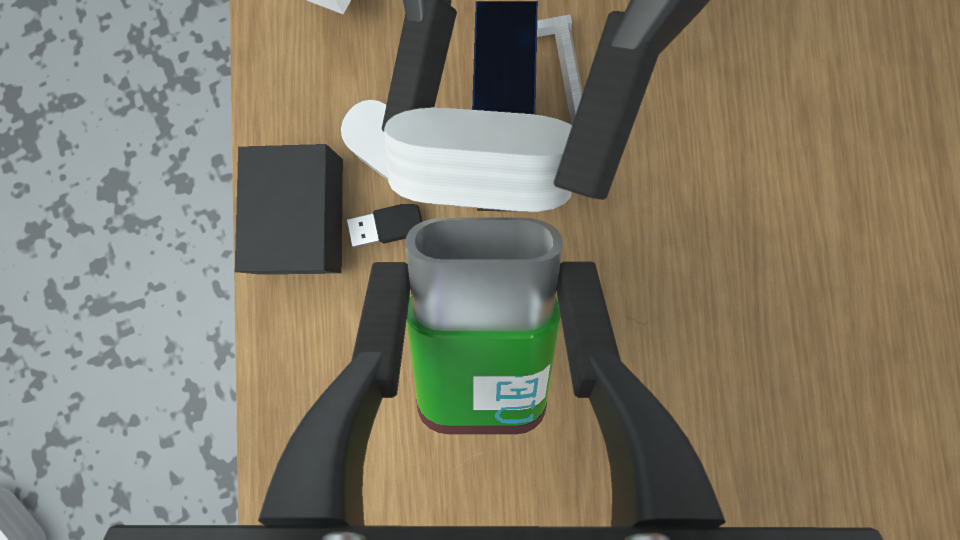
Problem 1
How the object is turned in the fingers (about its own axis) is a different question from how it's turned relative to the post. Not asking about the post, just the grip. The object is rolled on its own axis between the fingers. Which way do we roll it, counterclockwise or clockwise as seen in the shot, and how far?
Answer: Clockwise, 31.9°
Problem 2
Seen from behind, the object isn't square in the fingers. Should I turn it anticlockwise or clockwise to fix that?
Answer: clockwise
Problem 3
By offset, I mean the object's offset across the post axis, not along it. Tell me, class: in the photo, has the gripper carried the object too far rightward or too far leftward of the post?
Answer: It has carried it too far leftward.
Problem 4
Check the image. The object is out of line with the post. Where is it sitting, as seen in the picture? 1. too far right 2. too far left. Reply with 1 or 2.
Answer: 2
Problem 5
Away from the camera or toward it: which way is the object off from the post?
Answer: away
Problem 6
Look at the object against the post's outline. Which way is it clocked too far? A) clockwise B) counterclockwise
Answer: A
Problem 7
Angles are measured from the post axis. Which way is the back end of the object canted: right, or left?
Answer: It's canted right.
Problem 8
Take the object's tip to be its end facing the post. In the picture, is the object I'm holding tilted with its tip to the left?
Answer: Yes
